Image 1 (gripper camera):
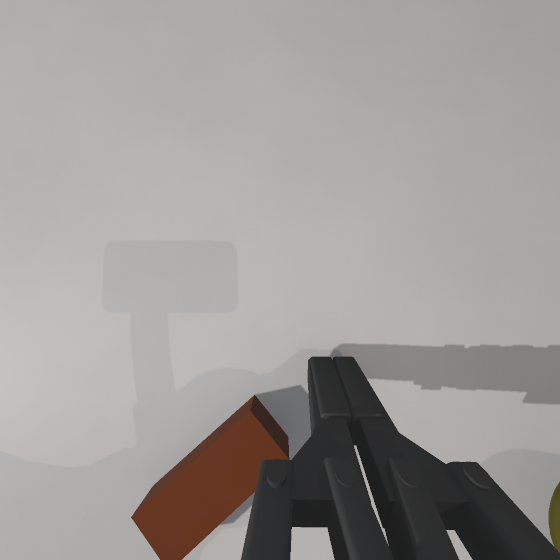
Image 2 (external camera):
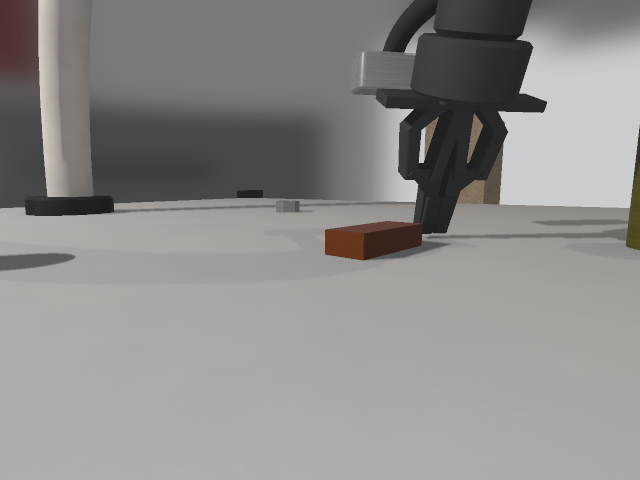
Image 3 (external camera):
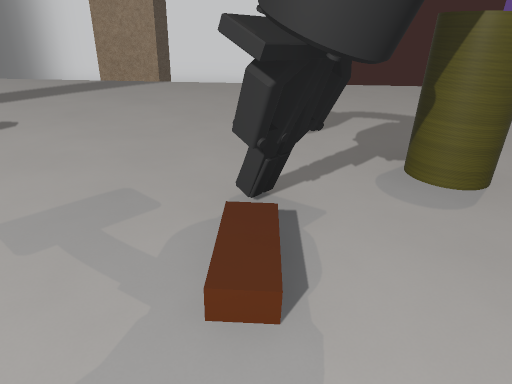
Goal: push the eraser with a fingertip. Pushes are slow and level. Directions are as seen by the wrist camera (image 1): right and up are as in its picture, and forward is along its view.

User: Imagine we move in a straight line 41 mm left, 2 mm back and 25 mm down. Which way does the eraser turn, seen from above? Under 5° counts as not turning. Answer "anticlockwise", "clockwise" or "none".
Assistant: anticlockwise

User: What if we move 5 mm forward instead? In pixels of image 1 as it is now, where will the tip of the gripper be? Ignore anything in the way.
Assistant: (328, 363)

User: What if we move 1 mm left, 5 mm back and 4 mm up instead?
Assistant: (330, 363)
